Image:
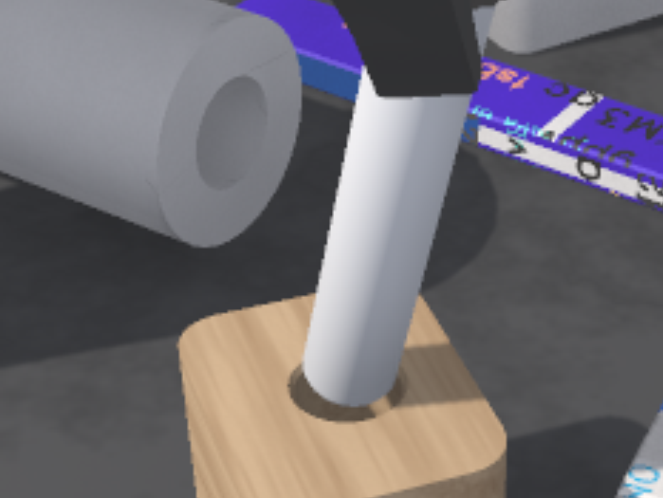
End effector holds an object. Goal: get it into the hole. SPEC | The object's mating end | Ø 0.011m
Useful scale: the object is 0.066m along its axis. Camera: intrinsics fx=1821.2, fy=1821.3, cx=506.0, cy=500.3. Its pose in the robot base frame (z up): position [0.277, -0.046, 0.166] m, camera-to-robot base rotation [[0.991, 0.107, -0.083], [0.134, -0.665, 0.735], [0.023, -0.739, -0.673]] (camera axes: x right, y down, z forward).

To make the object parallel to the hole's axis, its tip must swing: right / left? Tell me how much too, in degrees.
11 degrees right

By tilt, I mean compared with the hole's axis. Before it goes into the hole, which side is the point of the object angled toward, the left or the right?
It's angled toward the left.

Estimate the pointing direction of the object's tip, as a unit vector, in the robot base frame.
[-0.22, 0.13, -0.97]

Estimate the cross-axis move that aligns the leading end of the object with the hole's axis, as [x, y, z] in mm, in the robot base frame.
[0.0, -0.1, 0.0]

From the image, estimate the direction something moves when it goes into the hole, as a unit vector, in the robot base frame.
[0.00, 0.00, -1.00]

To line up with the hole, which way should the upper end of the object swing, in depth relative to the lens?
Away from the lens

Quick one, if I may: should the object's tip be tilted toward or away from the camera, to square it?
Toward

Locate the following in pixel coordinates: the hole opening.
(348, 384)

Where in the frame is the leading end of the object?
(348, 374)

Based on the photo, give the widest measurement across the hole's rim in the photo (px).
108

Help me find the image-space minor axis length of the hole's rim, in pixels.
67

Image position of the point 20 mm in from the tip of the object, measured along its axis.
(376, 252)

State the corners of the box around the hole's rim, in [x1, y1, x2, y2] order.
[294, 350, 402, 418]

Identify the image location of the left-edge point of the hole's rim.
(293, 386)

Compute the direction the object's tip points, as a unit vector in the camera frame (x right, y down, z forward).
[-0.22, 0.61, 0.76]

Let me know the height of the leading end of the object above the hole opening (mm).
1.4

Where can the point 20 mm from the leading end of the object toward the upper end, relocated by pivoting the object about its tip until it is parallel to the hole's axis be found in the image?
(341, 230)

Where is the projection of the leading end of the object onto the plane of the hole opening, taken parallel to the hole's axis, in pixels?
(348, 383)

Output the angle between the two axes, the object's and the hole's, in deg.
15
